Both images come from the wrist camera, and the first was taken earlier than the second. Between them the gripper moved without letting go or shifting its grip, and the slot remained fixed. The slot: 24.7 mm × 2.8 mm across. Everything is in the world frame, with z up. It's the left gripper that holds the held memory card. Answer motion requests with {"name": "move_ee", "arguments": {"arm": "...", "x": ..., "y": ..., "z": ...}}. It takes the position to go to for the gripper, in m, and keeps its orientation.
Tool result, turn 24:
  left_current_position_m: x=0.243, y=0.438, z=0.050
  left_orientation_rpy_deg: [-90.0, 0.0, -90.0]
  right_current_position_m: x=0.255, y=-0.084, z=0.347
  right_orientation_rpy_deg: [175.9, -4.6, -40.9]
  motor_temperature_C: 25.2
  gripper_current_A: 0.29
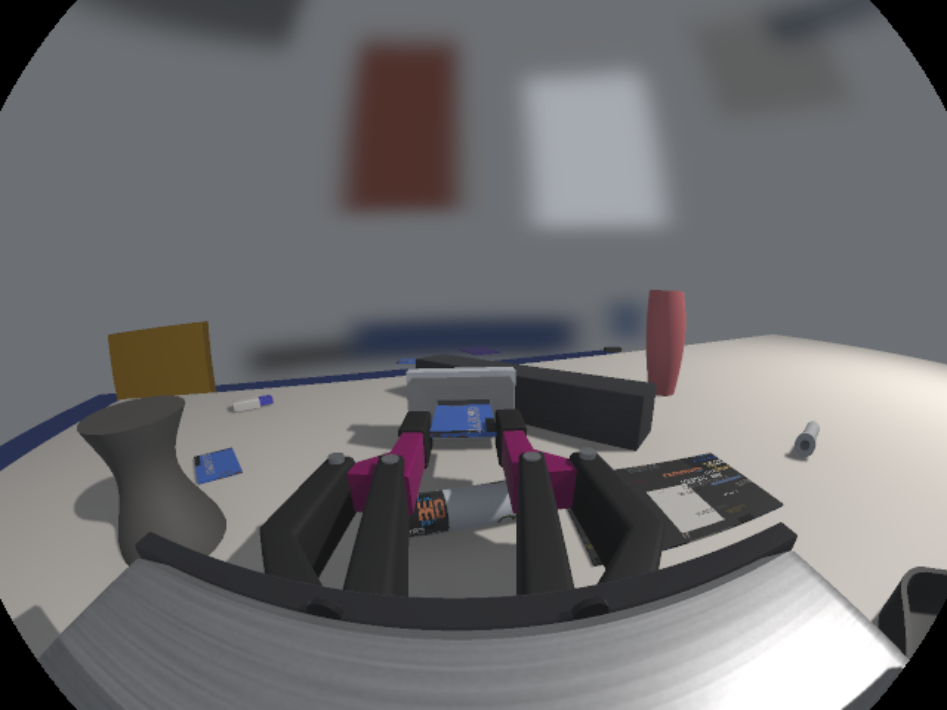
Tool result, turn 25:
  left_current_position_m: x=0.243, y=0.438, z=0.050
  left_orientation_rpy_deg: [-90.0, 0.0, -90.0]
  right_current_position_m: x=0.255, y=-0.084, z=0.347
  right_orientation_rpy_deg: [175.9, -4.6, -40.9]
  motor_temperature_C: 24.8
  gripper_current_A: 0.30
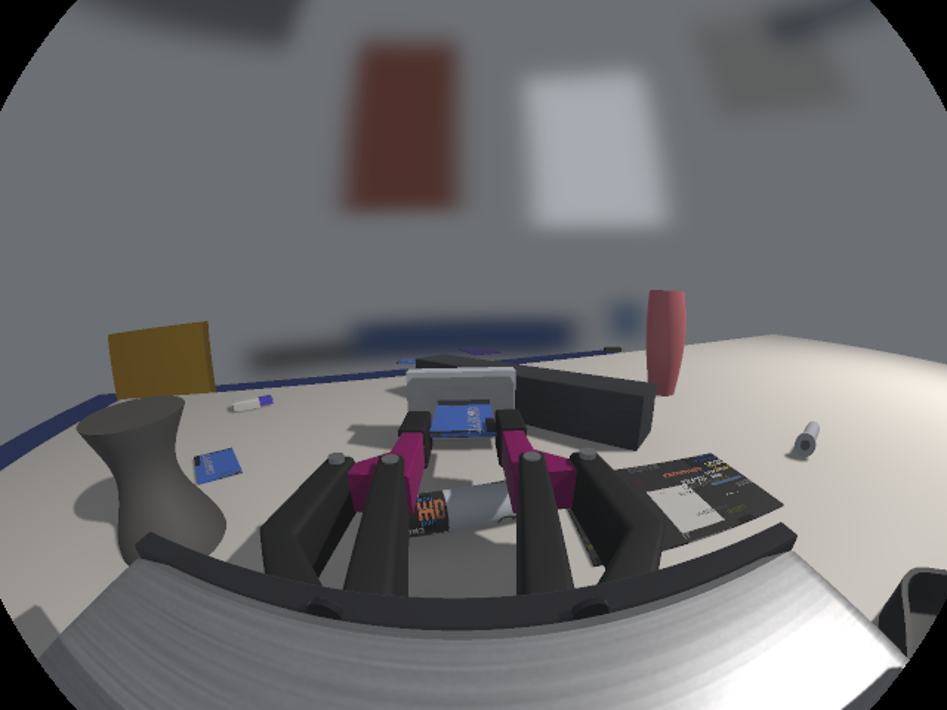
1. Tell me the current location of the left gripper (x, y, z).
x=0.243, y=0.438, z=0.050
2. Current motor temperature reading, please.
24.8 C
